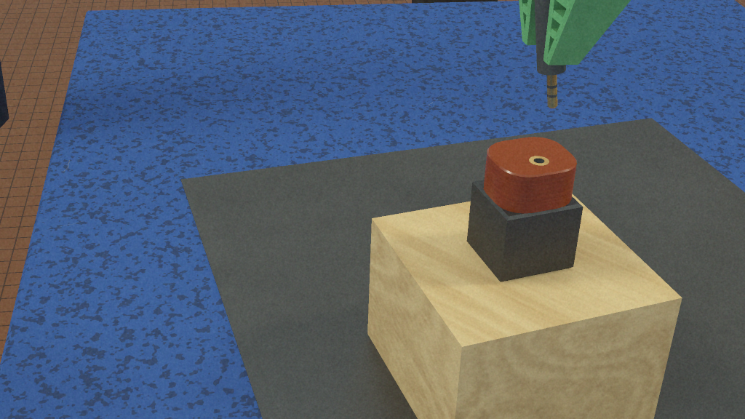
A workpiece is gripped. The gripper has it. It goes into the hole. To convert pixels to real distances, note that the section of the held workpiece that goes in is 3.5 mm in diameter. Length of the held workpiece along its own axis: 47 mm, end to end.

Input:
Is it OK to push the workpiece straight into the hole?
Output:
Not yet. Tilt the workpiece's top 8° right, pivoting on its bottom. Move the workpiece 2 mm left and 2 mm towards the camera. Then slide it straight in.
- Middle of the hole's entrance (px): [539, 160]
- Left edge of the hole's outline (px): [533, 160]
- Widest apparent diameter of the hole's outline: 11 px
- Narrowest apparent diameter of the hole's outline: 5 px
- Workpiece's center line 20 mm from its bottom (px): [551, 53]
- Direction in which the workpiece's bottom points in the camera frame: [0.11, 0.86, 0.49]
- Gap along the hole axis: 21 mm
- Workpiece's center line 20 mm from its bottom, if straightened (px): [559, 53]
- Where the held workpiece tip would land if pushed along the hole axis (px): [545, 159]
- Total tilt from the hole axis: 8°
